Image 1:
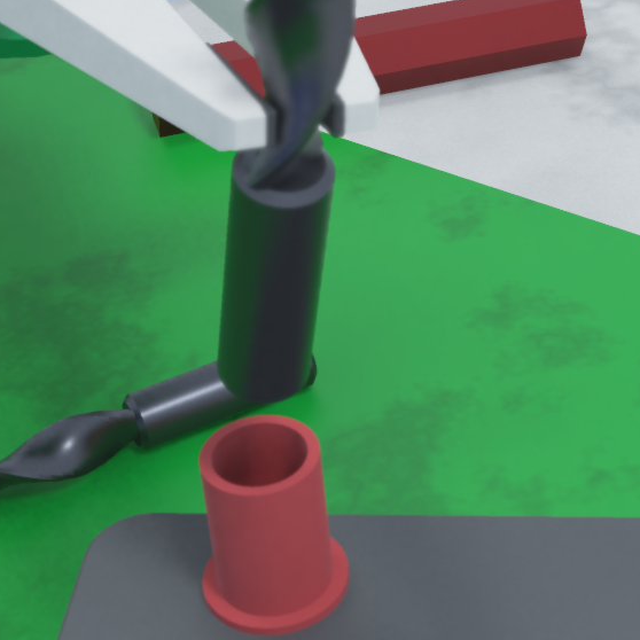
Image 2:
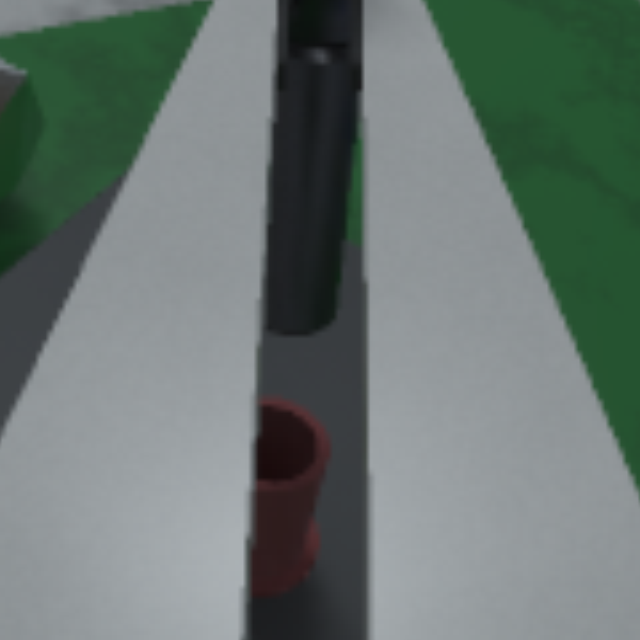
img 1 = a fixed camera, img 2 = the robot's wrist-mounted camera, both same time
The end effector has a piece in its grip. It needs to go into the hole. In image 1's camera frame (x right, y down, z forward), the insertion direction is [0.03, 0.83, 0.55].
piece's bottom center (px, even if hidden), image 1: (263, 372)
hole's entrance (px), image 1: (259, 454)
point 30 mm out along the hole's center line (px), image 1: (233, 261)
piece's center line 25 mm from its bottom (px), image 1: (277, 232)
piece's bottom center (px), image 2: (290, 317)
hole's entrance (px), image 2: (270, 442)
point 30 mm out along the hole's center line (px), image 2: (306, 279)
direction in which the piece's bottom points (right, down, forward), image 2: [-0.09, 0.95, 0.30]
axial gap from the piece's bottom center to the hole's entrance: 17.3 mm
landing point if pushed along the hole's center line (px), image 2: (271, 407)
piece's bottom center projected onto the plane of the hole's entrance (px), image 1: (277, 481)

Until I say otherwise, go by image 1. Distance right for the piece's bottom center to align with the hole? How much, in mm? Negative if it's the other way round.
-1.7

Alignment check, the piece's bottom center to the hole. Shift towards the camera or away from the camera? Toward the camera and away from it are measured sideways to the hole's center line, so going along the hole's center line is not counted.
away

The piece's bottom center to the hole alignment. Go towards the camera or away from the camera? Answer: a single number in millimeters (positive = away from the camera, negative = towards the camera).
5.6

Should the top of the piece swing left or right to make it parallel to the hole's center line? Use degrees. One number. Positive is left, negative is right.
8.0

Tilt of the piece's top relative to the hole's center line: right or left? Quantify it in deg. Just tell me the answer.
8.0° right

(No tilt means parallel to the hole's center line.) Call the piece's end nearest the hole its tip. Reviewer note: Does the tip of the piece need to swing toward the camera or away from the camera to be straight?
The tip needs to swing 14.8° toward the camera.

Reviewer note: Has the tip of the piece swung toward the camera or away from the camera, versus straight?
The tip has swung 14.8° away from the camera.

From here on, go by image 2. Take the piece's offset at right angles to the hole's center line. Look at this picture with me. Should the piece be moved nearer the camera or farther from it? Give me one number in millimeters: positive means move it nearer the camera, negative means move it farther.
+5.8 mm

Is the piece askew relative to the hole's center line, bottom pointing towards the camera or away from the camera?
towards
